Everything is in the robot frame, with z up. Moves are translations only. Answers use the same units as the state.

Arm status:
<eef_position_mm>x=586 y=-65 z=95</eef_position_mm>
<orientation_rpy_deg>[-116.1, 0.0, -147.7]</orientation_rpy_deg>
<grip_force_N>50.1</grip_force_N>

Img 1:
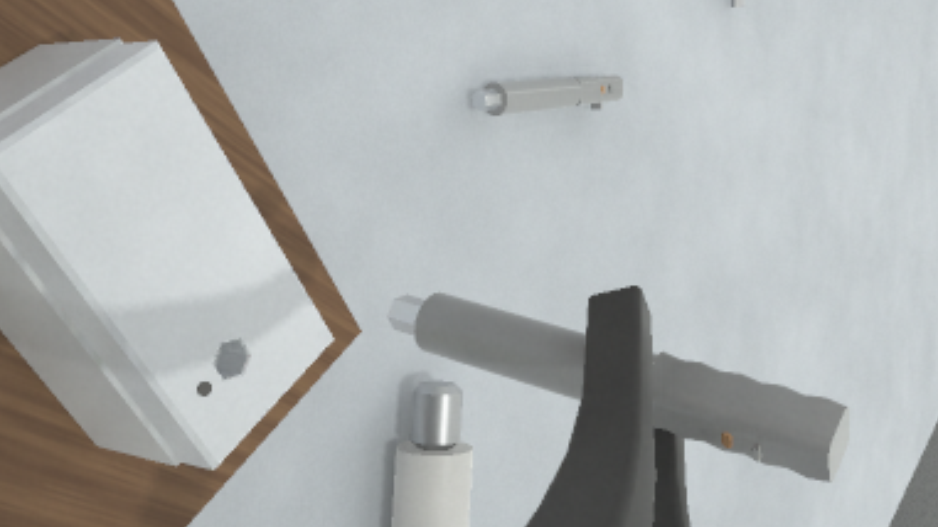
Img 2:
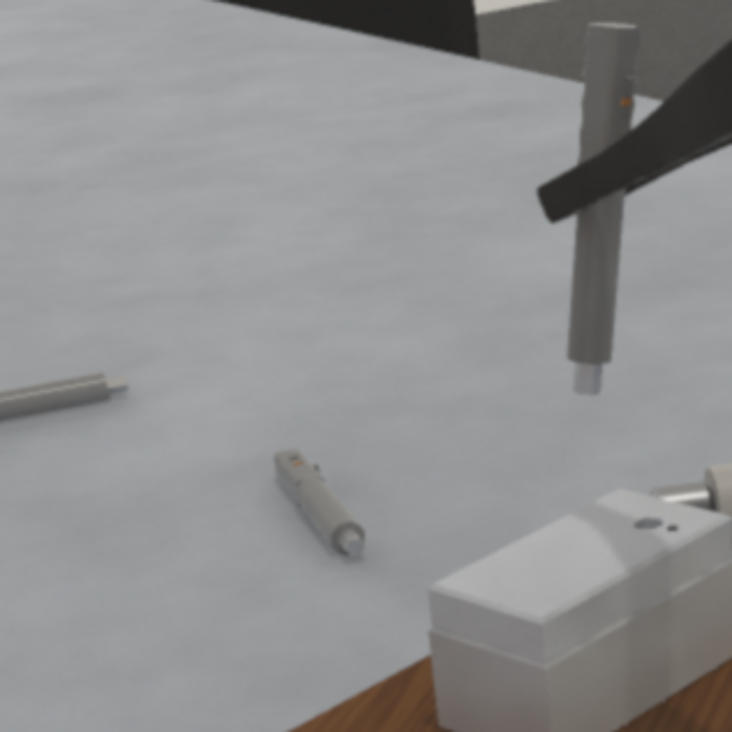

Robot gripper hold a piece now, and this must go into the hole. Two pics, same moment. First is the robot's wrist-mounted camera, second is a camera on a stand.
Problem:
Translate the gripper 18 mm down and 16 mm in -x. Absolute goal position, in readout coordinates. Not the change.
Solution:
x=570 y=-65 z=77

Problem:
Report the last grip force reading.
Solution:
50.1 N

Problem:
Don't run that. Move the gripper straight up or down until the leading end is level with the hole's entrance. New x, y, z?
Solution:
x=586 y=-65 z=72
